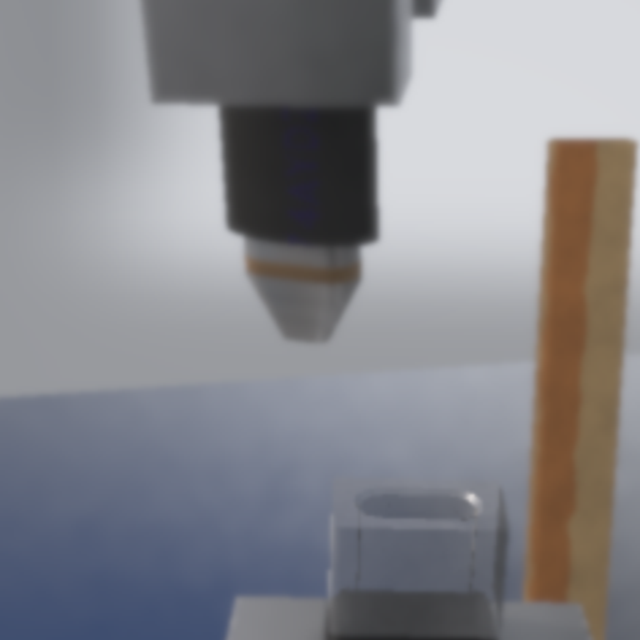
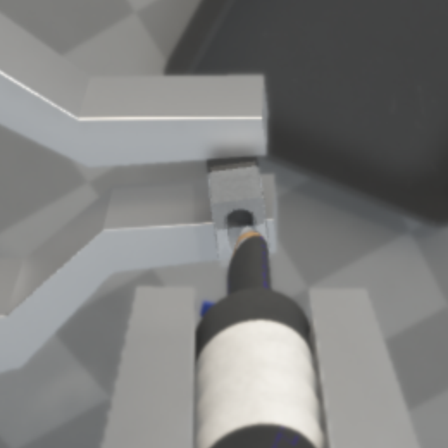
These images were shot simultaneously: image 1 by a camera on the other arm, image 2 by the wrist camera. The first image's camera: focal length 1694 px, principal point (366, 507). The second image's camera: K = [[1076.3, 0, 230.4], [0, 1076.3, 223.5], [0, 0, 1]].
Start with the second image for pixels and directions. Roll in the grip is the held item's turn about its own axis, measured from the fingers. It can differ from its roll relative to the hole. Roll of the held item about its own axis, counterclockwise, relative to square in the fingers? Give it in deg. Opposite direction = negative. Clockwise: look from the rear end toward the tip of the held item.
-14

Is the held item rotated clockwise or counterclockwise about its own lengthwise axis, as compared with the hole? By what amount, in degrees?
22° clockwise

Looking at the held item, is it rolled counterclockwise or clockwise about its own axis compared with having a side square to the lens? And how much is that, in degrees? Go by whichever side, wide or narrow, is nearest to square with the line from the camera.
19° clockwise

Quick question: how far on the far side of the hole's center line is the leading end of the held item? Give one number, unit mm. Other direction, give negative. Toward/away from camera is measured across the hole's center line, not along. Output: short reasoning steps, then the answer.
The second image: tip at (245, 236), hole at (241, 233)
The first image: tip at (306, 337), hole at (418, 503)
Let g be the gap along the axis, d the offset away from the second image's camera, and s the offset to the right in the second image
s ≈ 0.5 mm
In the second image it looks 0.5 mm out along the axis: 0.59 g + 0.81 d = 0.5
In the first image it looks 9.7 mm out along the axis: 0.9 g + 0.03 d + 0.44 s = 9.7
Solving: g = 10.8 mm, d = -7.2 mm
So: -7.2

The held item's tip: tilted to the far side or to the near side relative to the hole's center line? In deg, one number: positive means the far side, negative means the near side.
3

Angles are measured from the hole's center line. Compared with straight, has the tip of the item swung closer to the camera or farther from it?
farther

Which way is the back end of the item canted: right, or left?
It's canted left.

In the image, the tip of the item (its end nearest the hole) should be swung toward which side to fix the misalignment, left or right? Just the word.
left
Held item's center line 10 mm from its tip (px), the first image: (299, 177)
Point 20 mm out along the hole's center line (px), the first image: (434, 195)
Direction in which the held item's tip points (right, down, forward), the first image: [0.02, 0.87, 0.48]
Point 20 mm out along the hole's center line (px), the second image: (253, 329)
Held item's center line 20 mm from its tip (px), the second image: (251, 338)
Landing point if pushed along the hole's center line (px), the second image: (239, 188)
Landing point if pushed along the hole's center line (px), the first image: (303, 497)
